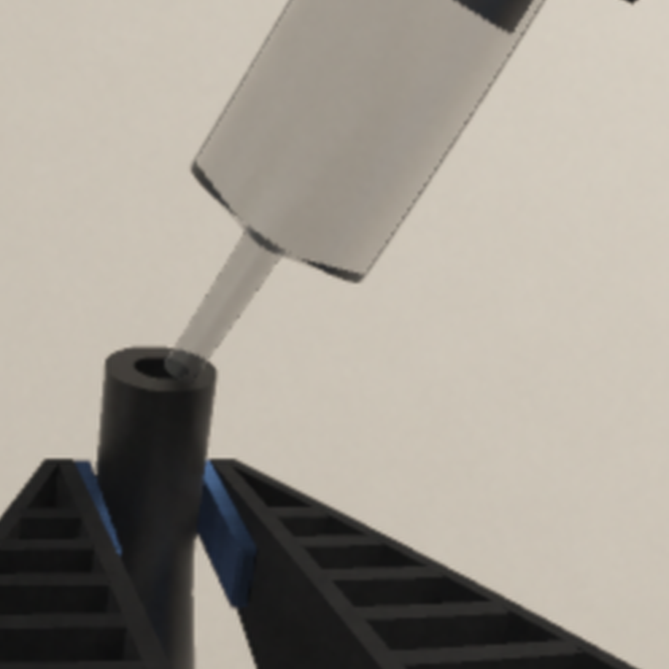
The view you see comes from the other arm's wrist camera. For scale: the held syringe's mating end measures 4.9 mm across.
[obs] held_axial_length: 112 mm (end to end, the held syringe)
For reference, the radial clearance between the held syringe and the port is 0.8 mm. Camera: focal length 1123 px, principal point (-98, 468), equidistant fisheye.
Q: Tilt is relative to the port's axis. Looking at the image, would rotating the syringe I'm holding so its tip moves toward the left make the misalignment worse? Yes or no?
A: Yes
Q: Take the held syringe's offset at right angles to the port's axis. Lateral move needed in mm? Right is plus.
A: -2.1 mm
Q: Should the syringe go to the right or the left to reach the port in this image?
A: The left
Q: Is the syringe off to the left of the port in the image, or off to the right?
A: It's off to the right.
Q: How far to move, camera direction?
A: 2.9 mm away from the camera.
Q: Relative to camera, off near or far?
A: Near
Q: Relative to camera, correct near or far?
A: Far
